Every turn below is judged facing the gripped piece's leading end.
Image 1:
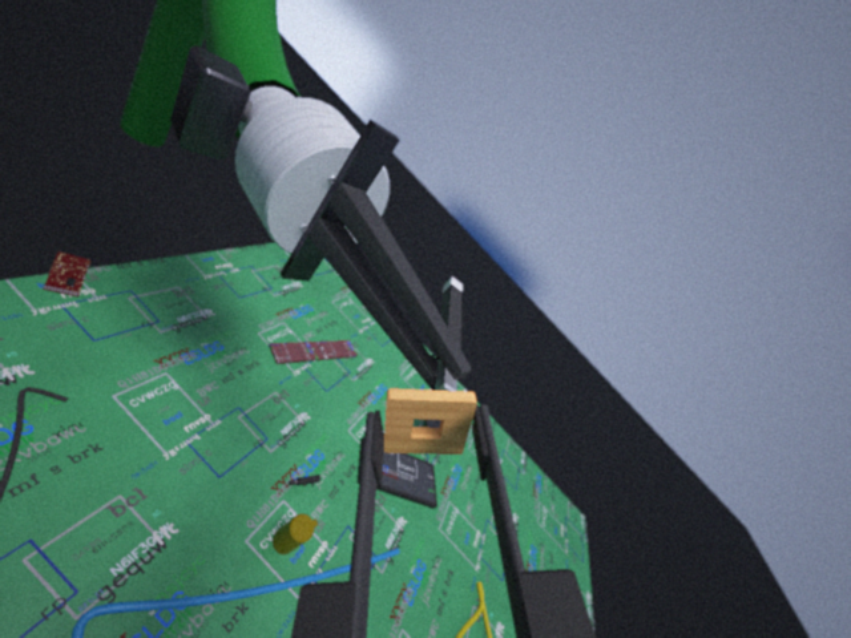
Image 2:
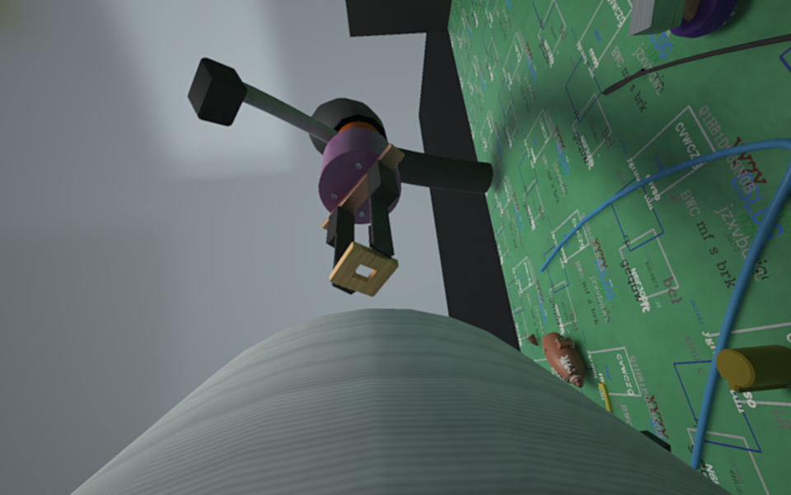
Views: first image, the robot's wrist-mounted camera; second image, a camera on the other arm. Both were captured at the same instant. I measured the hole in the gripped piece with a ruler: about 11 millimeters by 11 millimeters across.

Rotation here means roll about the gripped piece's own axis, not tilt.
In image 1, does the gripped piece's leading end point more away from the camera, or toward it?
away

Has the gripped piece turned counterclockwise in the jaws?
yes
